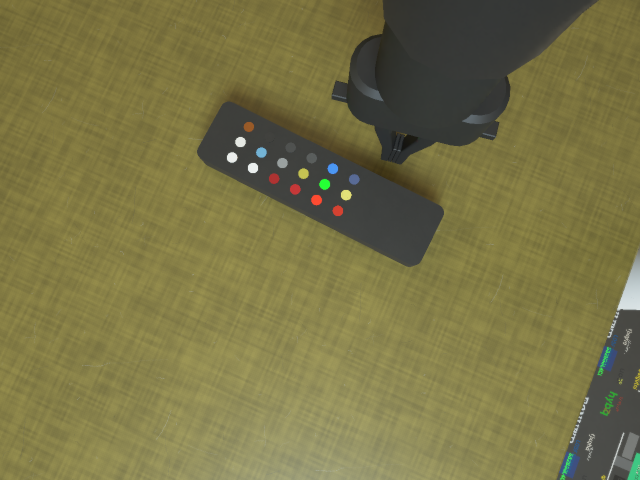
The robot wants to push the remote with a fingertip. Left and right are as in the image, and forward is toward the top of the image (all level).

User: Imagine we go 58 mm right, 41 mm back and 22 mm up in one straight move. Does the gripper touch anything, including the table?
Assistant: No
